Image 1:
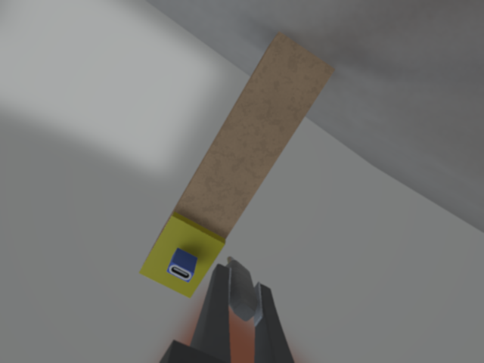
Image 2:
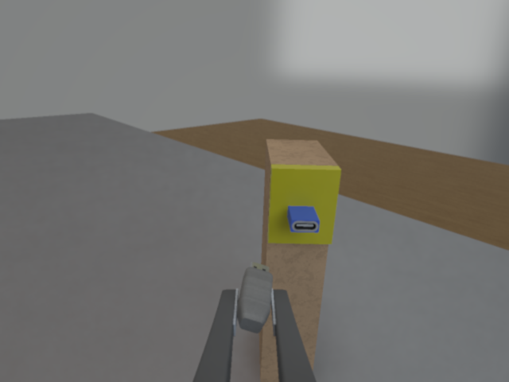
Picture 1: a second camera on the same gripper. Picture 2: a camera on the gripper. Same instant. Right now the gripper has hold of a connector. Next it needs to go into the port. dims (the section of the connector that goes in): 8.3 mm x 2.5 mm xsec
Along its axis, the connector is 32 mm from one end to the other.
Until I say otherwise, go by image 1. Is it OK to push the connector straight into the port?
Not yet. Tilt the connector's back end 7 degrees left, pivoting on its tip. Turn it 15 degrees counterclockwise, as seen from its back end. Move the connector 23 mm left and 10 mm away from the camera. Then slide it straight in.

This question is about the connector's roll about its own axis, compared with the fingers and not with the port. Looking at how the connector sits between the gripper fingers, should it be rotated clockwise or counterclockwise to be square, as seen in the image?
Counterclockwise

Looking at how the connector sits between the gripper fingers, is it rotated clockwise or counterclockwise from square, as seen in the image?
Clockwise
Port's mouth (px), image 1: (180, 272)
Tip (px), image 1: (234, 262)
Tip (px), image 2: (259, 266)
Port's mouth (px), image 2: (305, 226)
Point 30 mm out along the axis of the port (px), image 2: (319, 270)
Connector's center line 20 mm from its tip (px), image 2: (254, 300)
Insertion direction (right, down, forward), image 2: [-0.01, -0.36, 0.93]
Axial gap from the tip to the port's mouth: 2 mm
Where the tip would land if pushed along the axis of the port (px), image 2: (259, 263)
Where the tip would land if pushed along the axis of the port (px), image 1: (234, 260)
